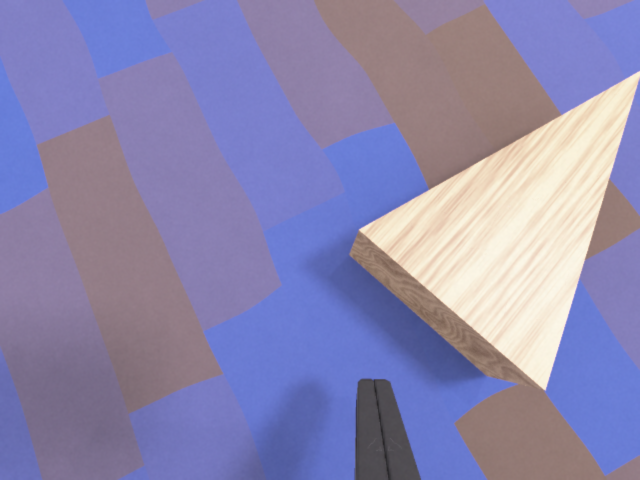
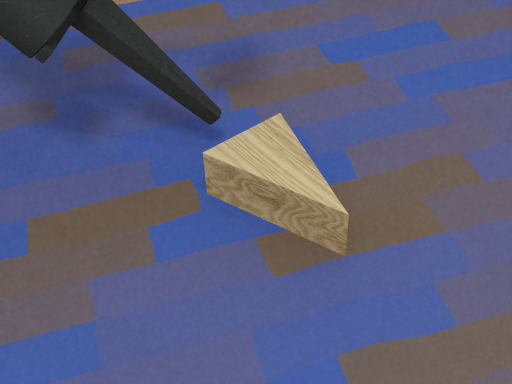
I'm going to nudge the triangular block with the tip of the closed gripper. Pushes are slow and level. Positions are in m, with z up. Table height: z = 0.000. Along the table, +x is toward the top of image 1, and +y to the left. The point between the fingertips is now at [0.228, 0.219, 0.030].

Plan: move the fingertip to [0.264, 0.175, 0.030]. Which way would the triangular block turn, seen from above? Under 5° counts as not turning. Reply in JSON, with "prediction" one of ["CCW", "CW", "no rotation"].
{"prediction": "CCW"}
